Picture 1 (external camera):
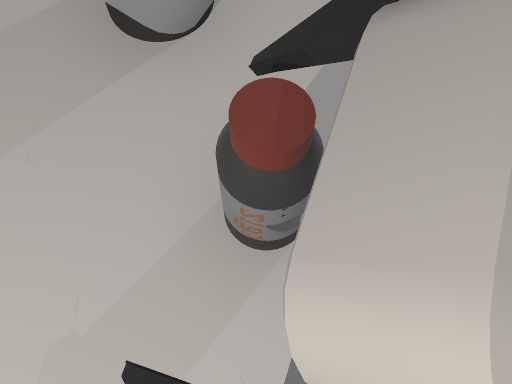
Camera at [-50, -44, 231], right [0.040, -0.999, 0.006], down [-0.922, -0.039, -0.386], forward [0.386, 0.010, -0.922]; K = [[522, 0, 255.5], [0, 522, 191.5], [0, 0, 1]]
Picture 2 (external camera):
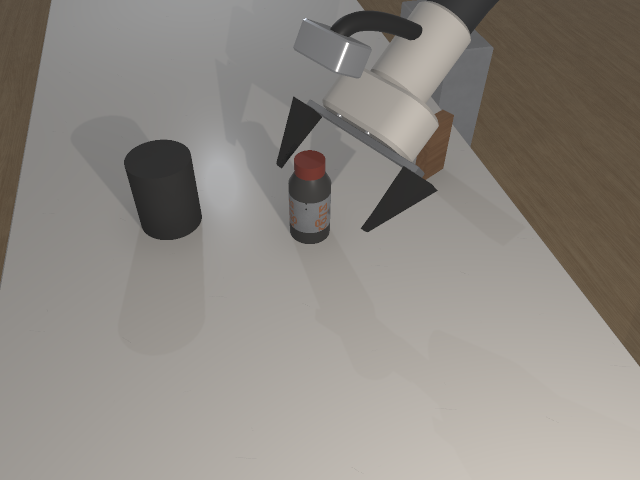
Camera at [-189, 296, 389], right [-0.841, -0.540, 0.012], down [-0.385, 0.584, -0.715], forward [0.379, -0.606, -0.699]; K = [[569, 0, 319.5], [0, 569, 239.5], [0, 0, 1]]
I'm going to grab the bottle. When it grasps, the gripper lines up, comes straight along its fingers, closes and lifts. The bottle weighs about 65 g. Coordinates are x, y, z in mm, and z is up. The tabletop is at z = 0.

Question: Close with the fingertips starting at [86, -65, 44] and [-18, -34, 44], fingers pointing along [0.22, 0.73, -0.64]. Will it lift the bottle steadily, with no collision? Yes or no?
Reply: Yes
